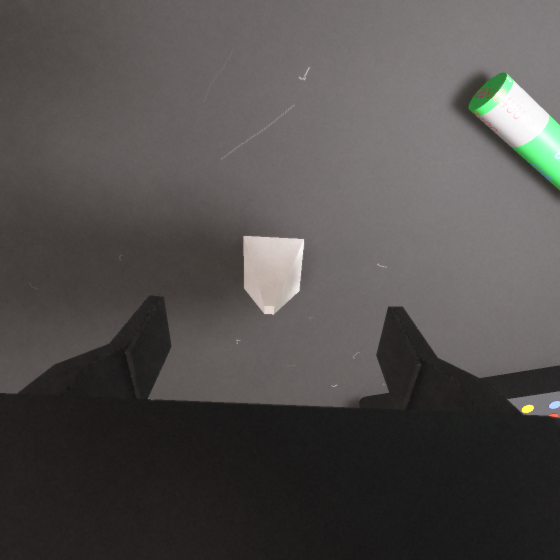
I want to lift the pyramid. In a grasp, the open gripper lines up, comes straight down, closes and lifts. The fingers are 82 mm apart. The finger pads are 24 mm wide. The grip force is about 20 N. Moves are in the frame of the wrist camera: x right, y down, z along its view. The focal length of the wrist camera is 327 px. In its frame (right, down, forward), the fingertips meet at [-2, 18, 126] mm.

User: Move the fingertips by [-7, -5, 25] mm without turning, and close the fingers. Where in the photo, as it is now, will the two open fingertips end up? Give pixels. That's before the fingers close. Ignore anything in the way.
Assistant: [171, 303] and [349, 311]

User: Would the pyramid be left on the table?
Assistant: No.

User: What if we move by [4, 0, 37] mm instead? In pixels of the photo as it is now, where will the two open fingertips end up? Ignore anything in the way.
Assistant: [200, 312] and [366, 320]

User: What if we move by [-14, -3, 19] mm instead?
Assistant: [150, 310] and [336, 318]
